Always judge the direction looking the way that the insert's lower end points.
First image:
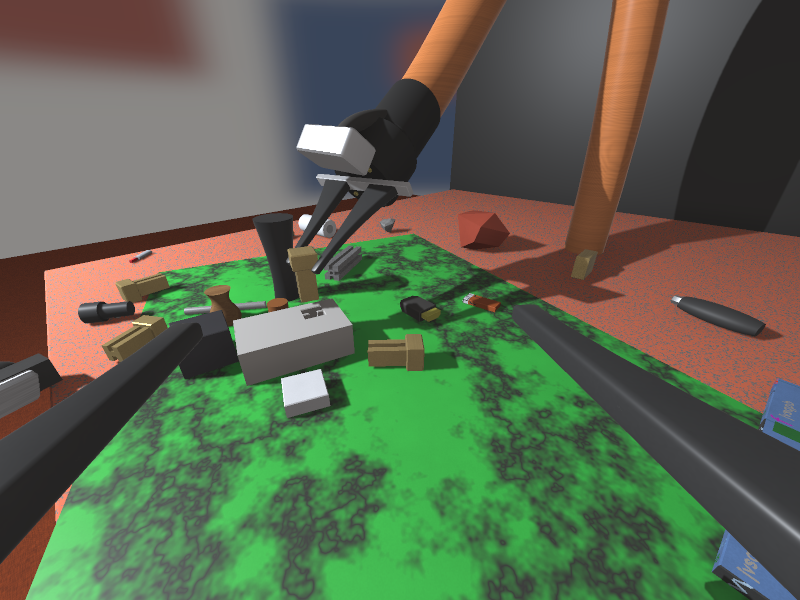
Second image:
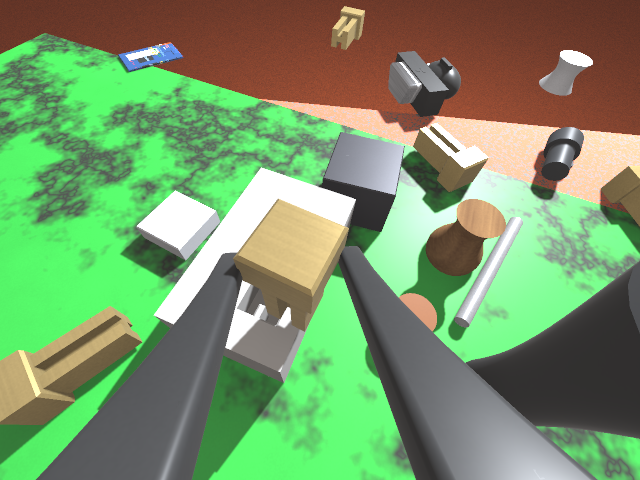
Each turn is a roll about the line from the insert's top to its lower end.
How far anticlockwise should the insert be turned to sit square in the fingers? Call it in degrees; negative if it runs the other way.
+31
